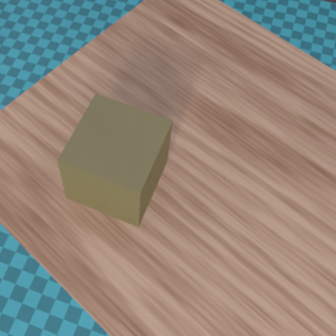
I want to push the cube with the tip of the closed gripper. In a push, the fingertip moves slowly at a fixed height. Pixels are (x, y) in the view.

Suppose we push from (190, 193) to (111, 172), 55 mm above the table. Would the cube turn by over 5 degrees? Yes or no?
Yes
